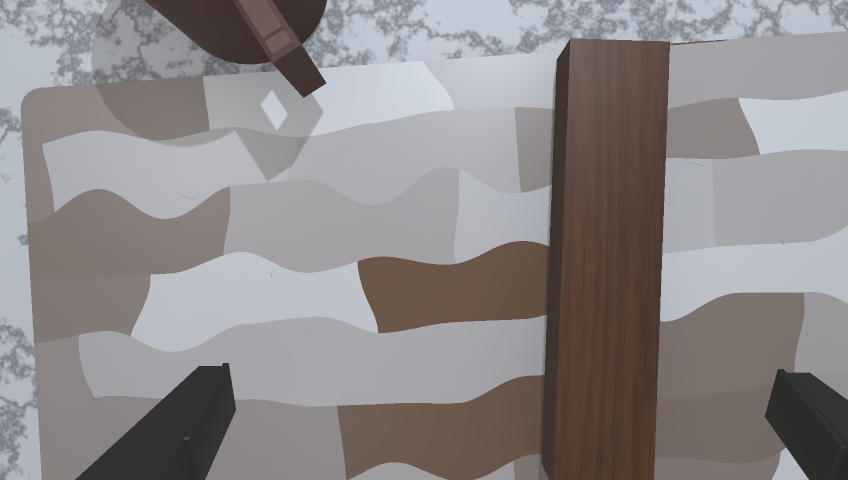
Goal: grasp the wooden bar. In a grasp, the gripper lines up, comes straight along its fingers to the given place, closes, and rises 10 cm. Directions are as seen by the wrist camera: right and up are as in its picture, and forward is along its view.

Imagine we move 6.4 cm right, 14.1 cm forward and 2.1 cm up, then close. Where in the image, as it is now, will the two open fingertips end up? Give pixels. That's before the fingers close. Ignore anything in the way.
[482, 262] and [739, 264]

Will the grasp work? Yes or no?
Yes

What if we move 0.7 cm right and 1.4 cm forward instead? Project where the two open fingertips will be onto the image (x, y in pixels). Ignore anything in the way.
[281, 372] and [766, 377]

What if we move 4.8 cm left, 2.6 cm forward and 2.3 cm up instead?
[71, 270] and [513, 273]

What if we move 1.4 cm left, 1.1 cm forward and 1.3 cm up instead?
[186, 316] and [681, 320]
